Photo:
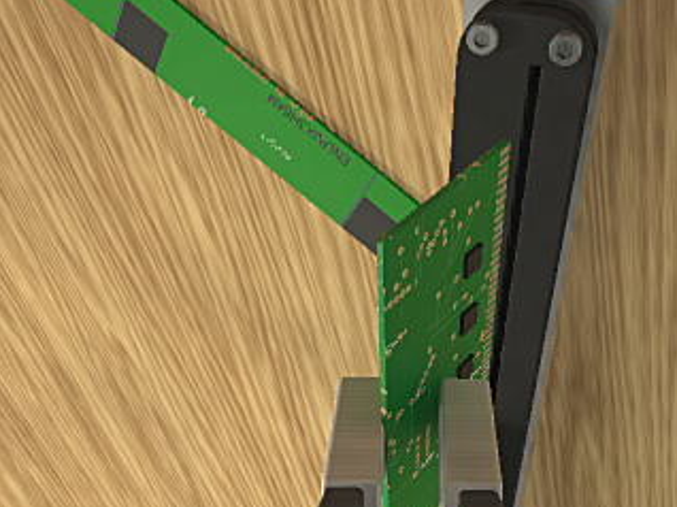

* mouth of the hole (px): [508, 266]
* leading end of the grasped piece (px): [488, 342]
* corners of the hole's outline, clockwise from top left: [529, 74], [540, 75], [494, 405], [486, 403]
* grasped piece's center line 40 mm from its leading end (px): [389, 447]
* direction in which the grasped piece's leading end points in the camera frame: [0.58, -0.59, 0.56]
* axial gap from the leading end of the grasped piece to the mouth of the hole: 26 mm
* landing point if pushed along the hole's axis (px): [513, 279]

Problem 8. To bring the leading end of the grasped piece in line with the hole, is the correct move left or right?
left

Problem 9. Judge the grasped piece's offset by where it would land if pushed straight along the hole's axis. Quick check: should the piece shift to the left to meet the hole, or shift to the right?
It should shift to the left.

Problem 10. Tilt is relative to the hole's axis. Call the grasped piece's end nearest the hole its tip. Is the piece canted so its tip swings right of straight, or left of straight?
Right

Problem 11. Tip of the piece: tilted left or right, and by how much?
Right by 16°

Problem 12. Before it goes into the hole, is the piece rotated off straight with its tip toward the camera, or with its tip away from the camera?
It's rotated with its tip toward the camera.

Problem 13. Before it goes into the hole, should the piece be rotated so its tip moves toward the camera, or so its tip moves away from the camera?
It should be rotated so its tip moves away from the camera.

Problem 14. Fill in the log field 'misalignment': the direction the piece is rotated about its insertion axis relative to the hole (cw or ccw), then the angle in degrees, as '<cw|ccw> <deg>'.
ccw 2

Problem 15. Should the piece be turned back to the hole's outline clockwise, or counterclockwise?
clockwise

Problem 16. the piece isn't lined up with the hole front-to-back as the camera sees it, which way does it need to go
forward, toward the camera

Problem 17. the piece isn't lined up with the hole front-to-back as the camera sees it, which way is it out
back, away from the camera
